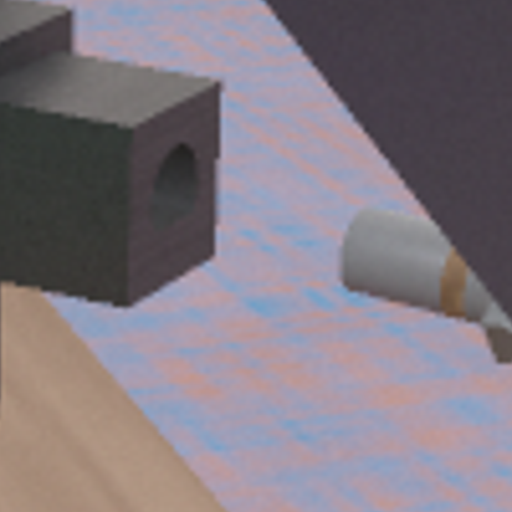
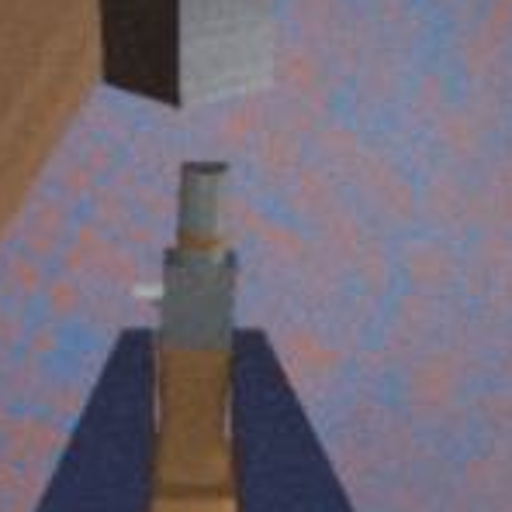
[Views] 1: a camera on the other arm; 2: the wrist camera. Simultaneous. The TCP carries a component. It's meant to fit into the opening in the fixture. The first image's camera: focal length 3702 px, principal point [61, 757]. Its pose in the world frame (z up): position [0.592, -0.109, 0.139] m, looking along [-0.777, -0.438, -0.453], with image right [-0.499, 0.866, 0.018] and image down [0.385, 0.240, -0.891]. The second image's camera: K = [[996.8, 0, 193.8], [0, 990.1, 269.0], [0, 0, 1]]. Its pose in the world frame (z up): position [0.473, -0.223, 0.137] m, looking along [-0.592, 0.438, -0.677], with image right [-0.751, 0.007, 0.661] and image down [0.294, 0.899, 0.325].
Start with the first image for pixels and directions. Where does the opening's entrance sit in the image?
[174, 193]
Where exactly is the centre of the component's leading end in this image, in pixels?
[359, 248]
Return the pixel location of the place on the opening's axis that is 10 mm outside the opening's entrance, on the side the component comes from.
[338, 225]
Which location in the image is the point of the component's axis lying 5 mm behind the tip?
[439, 268]
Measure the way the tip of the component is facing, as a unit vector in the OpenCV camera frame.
[-0.85, -0.29, 0.45]
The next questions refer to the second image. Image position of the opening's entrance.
[187, 84]
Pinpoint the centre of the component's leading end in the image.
[205, 166]
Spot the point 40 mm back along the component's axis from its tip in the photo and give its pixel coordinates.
[187, 501]
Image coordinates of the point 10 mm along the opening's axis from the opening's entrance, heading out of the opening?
[188, 193]
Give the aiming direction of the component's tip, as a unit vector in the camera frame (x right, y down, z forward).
[0.05, -0.90, -0.44]
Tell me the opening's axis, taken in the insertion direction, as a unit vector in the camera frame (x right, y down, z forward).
[-0.01, -0.90, -0.44]
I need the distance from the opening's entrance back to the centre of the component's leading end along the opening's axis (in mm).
9.2 mm
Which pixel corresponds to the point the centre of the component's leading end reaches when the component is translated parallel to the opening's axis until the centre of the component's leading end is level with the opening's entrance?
[205, 69]
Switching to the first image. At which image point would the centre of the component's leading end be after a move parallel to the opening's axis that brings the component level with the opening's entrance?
[211, 218]
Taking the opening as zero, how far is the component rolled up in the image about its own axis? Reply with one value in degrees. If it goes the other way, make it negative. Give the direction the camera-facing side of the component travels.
-41
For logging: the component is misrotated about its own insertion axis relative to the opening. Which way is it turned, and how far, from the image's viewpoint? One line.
counterclockwise 41 degrees
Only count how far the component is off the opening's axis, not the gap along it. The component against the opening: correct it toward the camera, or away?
toward the camera
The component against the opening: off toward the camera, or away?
away
